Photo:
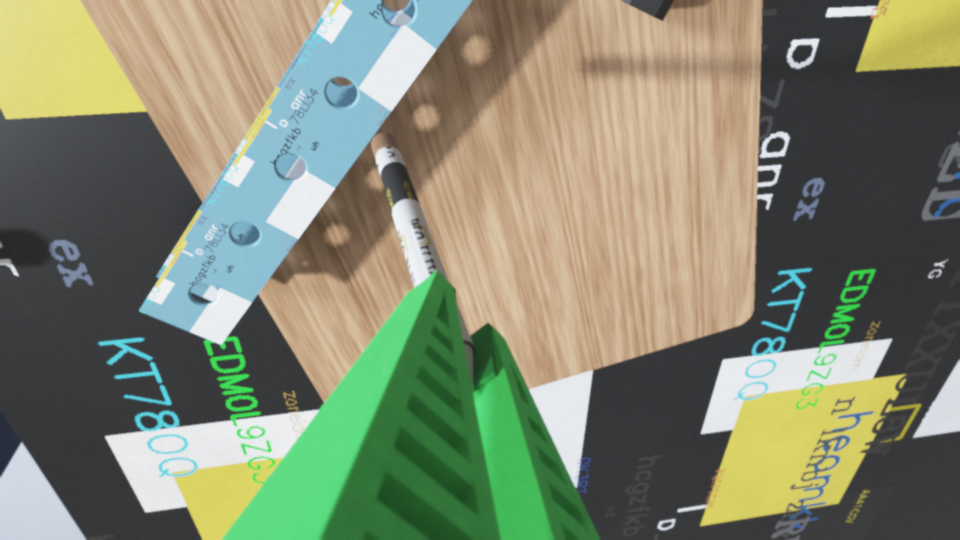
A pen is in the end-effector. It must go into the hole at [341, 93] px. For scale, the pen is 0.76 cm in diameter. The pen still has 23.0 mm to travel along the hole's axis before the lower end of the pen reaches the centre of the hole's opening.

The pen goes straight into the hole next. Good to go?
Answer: No. Tilt the pen's back end 8 degrees to the left and 5 degrees toward the viewer, pivoting on its leading end. Move the pen 12.9 mm to the left and 7.0 mm toward the viewer. Then guide it straight in.
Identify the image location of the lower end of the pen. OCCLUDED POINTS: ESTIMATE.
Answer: (383, 142)
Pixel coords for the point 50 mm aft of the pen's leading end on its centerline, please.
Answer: (415, 237)
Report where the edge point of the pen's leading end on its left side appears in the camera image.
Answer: (374, 142)
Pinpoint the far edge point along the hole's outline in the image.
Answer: (342, 108)
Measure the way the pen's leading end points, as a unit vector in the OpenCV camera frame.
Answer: [-0.28, -0.61, 0.74]
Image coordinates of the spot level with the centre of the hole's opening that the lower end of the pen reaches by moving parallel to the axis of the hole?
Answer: (381, 116)
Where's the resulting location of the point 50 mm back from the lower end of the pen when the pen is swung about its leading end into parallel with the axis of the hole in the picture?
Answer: (388, 223)
